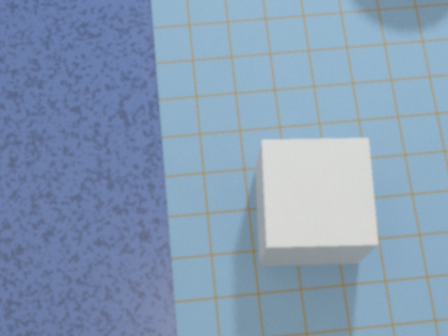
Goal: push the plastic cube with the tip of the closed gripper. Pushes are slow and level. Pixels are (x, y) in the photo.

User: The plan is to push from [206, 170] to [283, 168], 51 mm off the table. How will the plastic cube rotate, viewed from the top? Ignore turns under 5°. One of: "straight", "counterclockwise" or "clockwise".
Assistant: clockwise
